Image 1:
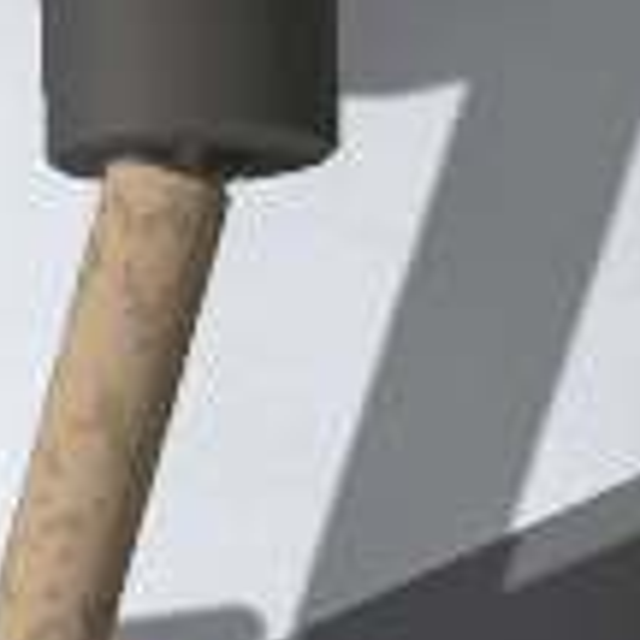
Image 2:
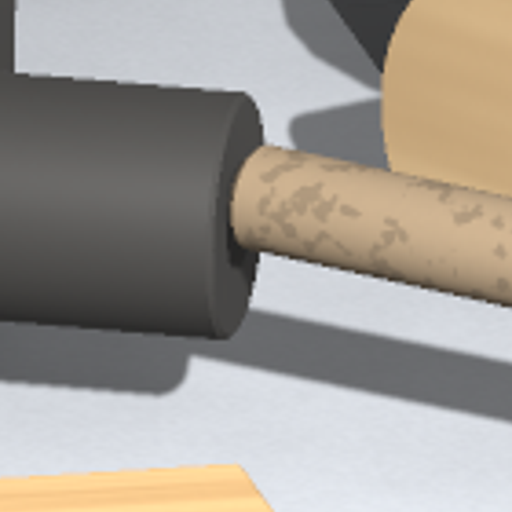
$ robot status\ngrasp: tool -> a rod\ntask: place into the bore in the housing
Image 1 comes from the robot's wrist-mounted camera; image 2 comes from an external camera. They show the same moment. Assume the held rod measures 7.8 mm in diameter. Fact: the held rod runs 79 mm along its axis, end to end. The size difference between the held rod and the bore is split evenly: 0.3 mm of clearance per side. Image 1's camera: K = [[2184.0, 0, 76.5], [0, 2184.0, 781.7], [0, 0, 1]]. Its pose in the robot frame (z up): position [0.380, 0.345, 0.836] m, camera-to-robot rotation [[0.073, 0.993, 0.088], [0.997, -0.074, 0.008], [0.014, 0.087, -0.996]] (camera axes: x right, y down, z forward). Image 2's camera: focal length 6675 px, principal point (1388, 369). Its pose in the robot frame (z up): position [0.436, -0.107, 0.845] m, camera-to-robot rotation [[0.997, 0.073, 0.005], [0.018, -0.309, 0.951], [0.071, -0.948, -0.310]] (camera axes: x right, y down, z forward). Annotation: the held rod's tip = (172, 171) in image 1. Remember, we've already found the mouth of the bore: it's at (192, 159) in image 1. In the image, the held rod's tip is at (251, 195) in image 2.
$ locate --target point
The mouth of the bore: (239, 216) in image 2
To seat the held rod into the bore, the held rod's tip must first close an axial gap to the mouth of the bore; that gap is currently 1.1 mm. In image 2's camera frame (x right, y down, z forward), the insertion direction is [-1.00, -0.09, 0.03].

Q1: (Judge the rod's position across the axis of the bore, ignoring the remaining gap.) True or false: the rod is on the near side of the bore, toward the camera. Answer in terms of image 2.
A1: True
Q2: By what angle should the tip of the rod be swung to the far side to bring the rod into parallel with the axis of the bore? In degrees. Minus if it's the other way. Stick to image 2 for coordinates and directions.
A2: -16
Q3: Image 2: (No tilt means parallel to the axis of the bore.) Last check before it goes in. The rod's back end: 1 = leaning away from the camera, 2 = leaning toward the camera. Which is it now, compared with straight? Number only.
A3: 2
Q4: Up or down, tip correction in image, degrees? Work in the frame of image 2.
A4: Down 7°
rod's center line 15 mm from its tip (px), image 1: (106, 413)
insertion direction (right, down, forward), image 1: [-0.03, -1.00, -0.09]
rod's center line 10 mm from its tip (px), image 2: (373, 222)
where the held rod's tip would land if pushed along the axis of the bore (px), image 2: (236, 194)
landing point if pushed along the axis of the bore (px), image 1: (172, 153)
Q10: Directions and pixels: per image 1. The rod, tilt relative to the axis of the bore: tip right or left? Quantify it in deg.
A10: right, 17 degrees
